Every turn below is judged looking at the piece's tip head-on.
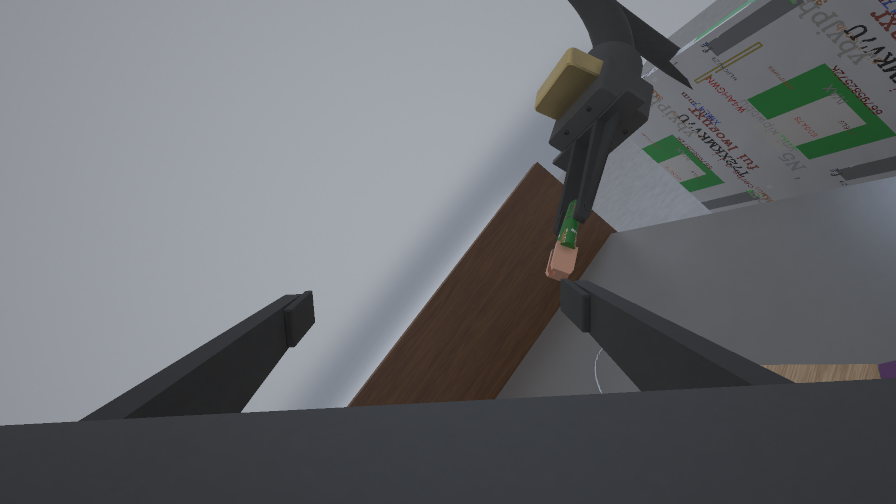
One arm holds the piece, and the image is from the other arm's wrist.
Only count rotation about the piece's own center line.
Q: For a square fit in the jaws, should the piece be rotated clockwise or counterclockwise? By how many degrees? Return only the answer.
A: clockwise, 16 degrees

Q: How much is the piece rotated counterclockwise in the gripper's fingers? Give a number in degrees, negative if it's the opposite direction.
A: 16

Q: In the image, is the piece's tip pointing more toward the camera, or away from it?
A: toward
